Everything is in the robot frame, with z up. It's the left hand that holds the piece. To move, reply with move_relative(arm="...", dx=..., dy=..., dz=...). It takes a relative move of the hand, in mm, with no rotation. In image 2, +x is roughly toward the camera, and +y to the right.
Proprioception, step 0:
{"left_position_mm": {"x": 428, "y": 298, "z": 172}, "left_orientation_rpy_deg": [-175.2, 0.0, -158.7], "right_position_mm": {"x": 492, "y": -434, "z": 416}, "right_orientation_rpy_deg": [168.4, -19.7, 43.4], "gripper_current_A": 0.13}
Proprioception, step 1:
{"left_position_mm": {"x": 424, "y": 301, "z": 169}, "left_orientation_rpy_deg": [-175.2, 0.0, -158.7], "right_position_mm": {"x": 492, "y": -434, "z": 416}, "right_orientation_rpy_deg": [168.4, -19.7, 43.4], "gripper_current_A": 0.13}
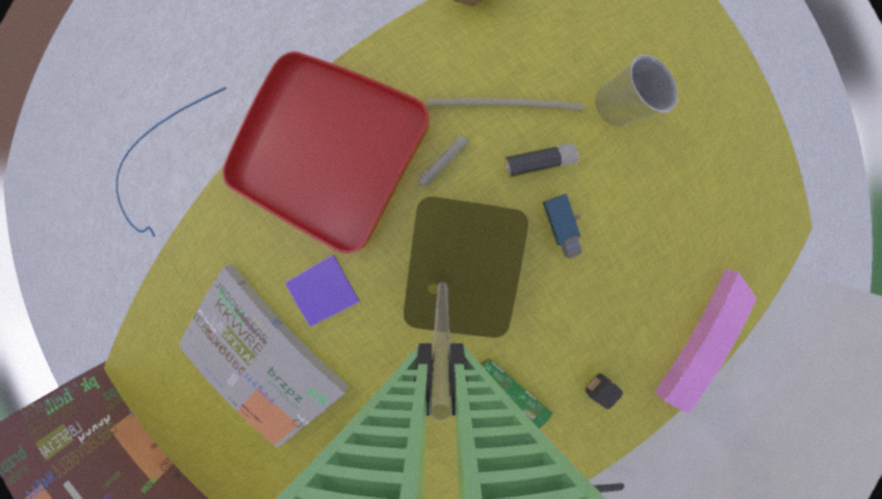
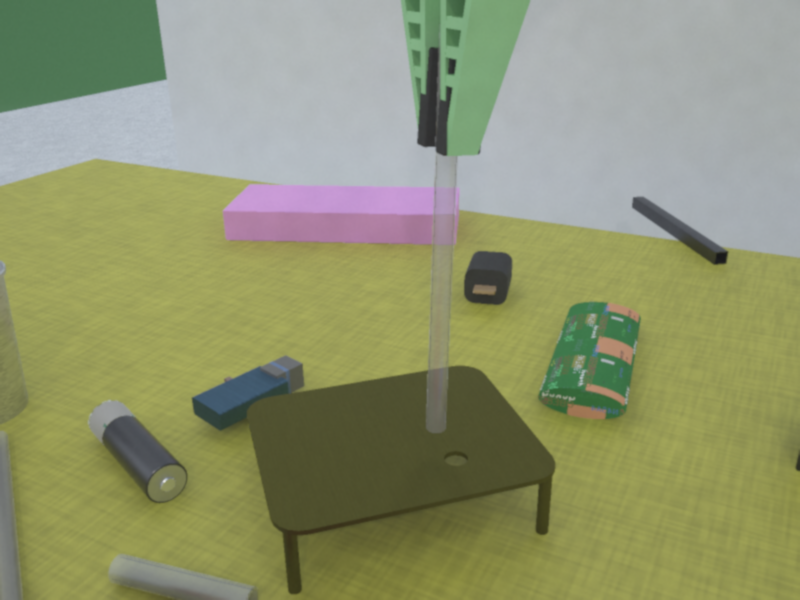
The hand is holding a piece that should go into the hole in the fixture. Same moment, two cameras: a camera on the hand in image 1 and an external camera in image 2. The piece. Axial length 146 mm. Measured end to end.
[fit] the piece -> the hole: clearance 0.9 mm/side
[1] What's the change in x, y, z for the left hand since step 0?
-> {"x": -4, "y": 3, "z": -3}
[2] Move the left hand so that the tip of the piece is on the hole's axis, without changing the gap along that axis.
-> move_relative(arm="left", dx=5, dy=7, dz=0)
